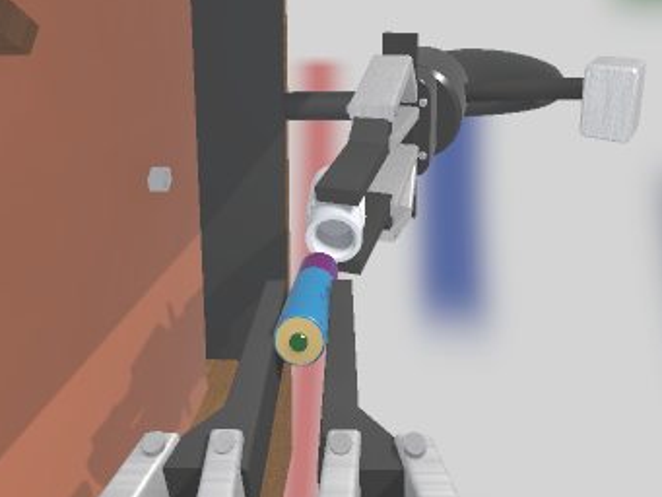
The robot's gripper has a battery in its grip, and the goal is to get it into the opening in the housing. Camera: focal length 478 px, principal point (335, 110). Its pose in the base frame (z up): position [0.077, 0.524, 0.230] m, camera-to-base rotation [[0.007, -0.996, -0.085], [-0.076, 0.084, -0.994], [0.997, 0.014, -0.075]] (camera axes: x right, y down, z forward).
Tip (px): (319, 270)
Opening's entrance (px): (333, 239)
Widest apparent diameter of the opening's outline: 39 px
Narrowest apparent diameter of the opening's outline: 32 px
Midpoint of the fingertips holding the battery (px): (310, 302)
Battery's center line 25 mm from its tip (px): (310, 300)
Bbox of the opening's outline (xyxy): [314, 222, 353, 255]
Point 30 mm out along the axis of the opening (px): (329, 294)
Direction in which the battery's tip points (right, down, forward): [0.07, -0.04, 1.00]
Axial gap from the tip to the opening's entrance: 8.3 mm
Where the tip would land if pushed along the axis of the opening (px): (320, 256)
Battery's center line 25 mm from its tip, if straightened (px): (313, 321)
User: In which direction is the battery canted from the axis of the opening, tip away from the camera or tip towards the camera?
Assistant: Away
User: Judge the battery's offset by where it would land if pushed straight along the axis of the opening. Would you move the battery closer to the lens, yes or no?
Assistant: Yes
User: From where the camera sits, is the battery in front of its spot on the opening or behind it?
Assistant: behind
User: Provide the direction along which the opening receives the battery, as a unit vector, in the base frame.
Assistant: [0.26, -0.96, -0.03]
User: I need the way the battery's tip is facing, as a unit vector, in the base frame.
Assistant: [-0.04, -1.00, 0.00]
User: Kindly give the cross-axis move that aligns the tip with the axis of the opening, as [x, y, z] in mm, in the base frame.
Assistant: [7.8, 2.0, 5.1]
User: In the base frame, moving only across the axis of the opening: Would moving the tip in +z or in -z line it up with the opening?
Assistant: +z
